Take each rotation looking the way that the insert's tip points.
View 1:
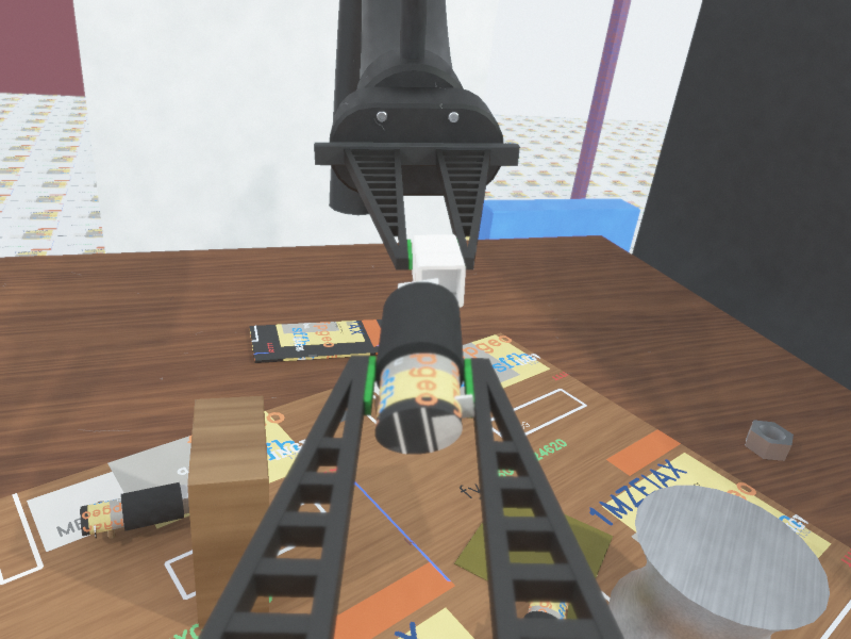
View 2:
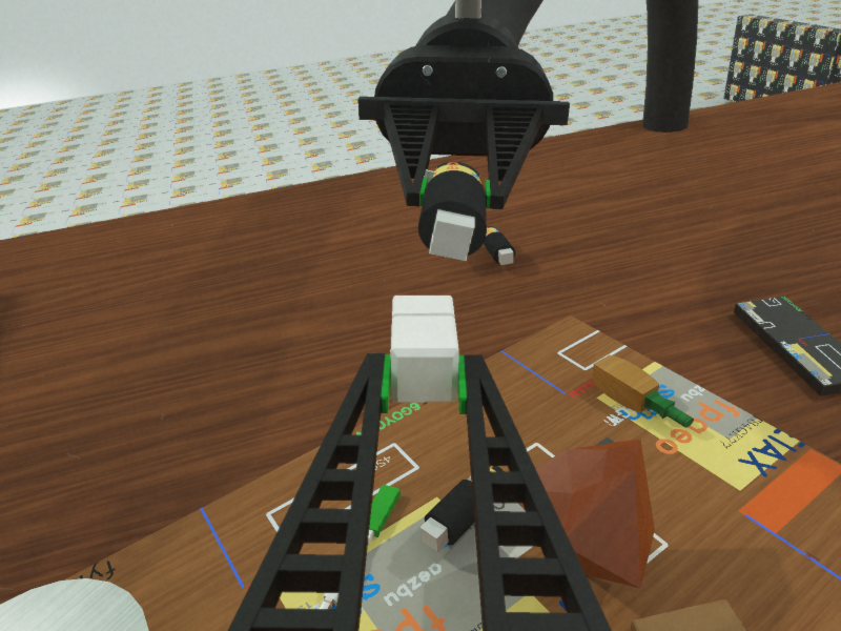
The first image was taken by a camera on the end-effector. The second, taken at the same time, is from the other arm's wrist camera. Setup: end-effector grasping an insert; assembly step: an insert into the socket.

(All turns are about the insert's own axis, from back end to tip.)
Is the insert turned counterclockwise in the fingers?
yes
